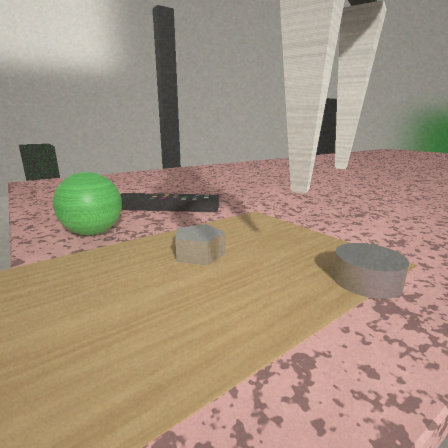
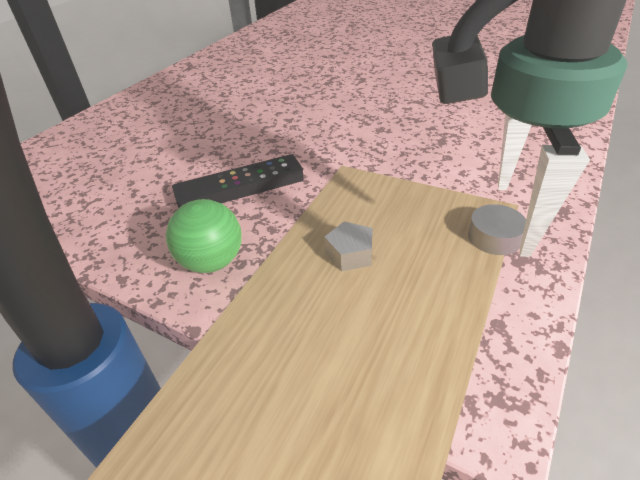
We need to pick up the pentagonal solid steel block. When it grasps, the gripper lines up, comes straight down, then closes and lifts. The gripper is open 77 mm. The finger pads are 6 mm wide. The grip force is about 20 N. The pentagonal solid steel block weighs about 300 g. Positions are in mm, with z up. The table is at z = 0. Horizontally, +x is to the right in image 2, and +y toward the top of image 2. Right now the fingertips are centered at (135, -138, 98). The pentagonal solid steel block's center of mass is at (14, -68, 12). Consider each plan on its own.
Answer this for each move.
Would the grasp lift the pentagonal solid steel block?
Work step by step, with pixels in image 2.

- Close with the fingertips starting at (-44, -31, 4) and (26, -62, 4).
Open fingertips: (295, 230) and (362, 246)
Their height above the table: 4 mm
Way in: a finger hits the pentagonal solid steel block at (361, 234).
Answer: No.

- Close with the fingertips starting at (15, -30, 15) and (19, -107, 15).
Open fingertips: (349, 220) and (357, 271)
Their height above the table: 15 mm
Way in: clear.
The fingers overlap it by 9 mm from their tips.
Width at the pads: 45 mm
Once gripped, the pads press on it about 20° from head-on.
Weight: about 300 g
Center of mass: (350, 246), 3 mm horizontally from the middle of where it's gripped
The pads can hold that.
Answer: Yes.

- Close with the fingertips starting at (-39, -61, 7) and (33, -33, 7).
Open fingertips: (299, 247) and (366, 227)
Their height above the table: 7 mm
Way in: clear.
The fingers overlap it by 17 mm from their tips.
They only catch its edge, so the first finger pushes it aside.
Answer: No.
